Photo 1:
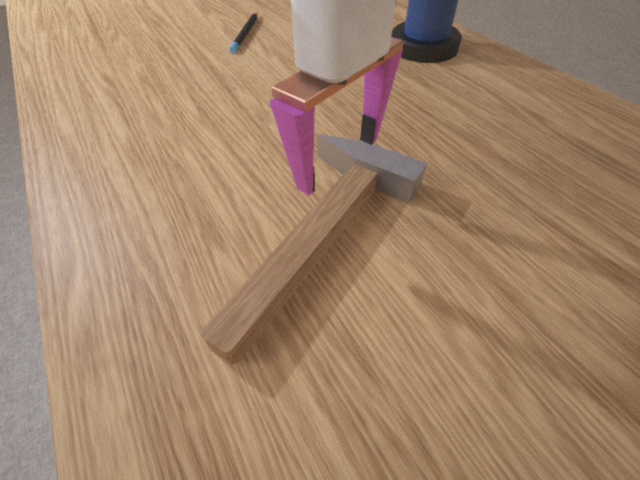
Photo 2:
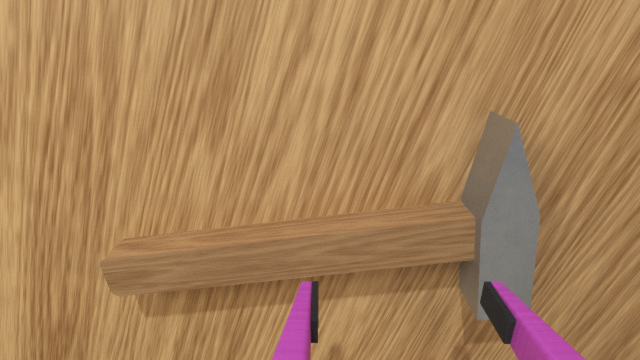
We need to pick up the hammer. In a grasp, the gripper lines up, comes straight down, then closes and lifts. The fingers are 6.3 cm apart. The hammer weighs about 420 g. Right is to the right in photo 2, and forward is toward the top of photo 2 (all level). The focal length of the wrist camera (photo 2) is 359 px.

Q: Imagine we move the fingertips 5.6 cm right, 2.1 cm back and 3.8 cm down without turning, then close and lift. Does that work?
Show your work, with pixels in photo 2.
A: Open fingertips: (430, 275) and (555, 276)
Their height above the table: 1.2 cm
Way in: clear.
The fingers overlap it by 1.3 cm from their tips.
Width at the pads: 2.5 cm
Once gripped, the pads press on it about 5° from head-on.
Weight: about 420 g
Center of mass: (472, 237), 2.7 cm horizontally from the middle of where it's gripped
The pads can hold that.
Answer: Yes.

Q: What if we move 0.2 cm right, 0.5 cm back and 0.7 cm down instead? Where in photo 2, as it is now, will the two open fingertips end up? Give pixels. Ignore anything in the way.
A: (323, 290) and (478, 290)

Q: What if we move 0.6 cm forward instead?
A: (318, 279) and (484, 279)

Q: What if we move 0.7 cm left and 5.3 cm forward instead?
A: (298, 161) and (487, 161)
